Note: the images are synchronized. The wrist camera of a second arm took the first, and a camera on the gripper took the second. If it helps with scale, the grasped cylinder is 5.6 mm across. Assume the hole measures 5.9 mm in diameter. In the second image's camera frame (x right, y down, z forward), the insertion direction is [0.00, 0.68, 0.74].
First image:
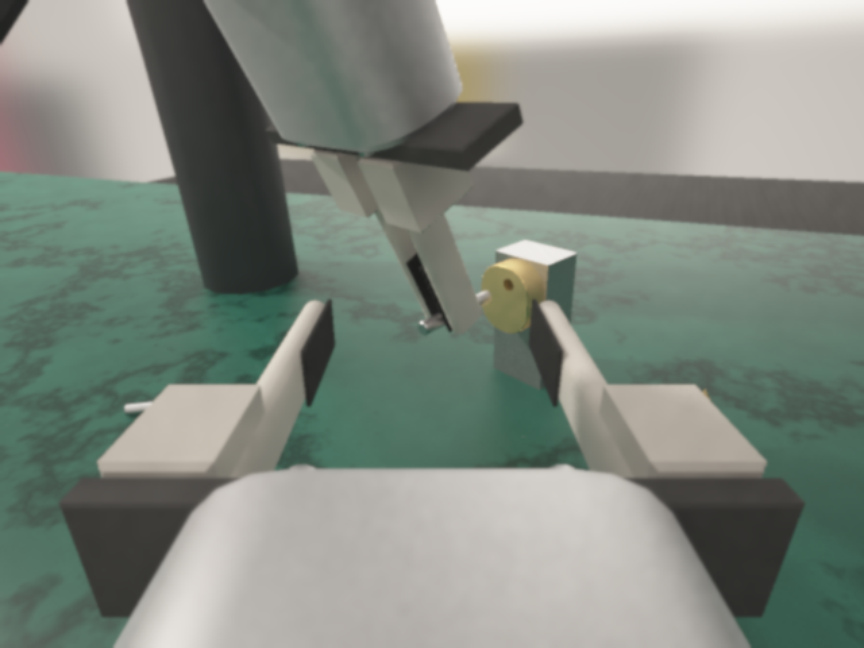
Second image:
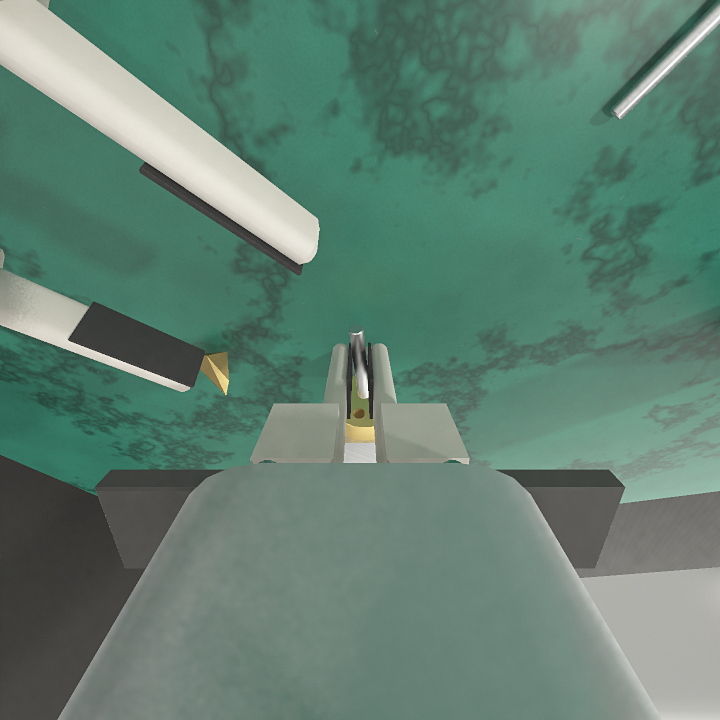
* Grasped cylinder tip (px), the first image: (487, 296)
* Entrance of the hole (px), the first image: (508, 284)
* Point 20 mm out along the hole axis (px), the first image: (477, 297)
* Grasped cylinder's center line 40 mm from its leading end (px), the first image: (424, 328)
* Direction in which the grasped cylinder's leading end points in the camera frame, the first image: [0.68, -0.34, 0.65]
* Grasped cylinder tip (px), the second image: (364, 394)
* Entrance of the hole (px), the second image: (359, 413)
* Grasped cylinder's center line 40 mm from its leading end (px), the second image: (356, 330)
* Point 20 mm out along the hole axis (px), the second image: (358, 387)
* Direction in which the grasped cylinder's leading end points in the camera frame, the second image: [0.08, 0.67, 0.74]
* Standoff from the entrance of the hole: 11.5 mm
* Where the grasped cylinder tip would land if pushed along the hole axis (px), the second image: (363, 408)
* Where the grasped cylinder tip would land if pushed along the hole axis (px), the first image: (504, 289)
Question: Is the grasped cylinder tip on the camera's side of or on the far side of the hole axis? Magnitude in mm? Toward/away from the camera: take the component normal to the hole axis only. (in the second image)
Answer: Far side, 2.7 mm
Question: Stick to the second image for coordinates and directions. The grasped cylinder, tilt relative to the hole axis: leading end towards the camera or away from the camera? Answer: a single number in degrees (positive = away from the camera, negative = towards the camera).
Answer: 0
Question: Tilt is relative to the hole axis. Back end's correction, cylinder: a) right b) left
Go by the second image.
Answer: a
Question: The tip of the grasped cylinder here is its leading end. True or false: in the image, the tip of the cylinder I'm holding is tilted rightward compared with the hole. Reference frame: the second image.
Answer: True
